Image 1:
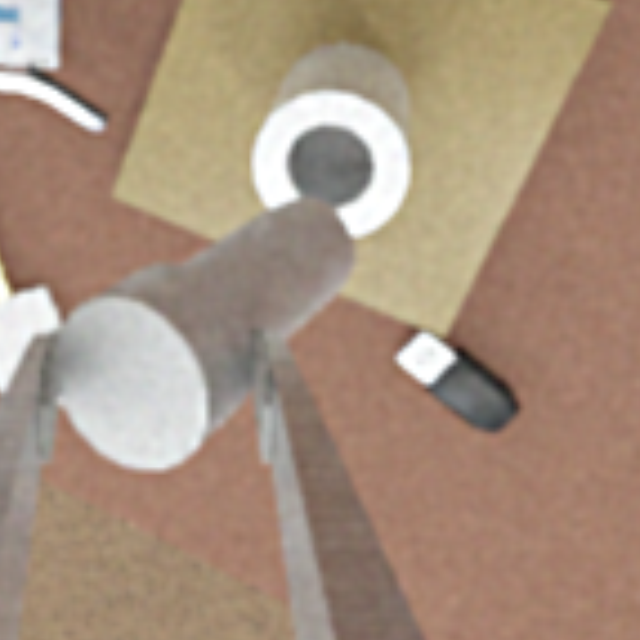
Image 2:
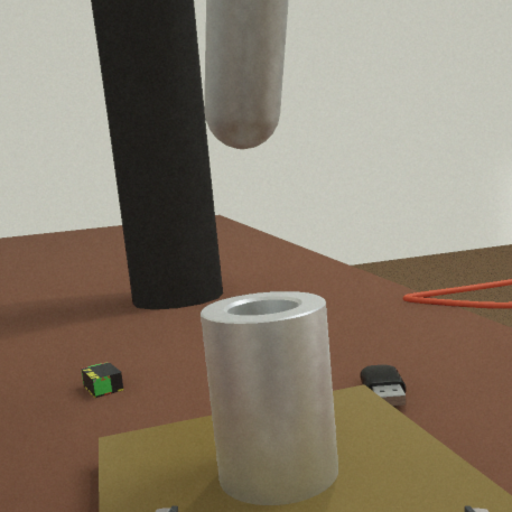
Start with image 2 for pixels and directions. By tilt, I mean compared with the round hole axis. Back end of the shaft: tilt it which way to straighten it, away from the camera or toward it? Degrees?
Away from the camera, 17°
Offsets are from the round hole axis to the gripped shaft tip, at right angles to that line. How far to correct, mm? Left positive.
-2 mm
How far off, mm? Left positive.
2 mm
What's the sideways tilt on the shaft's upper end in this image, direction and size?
Right, 8°
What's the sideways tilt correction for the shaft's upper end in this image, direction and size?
Left, 8°
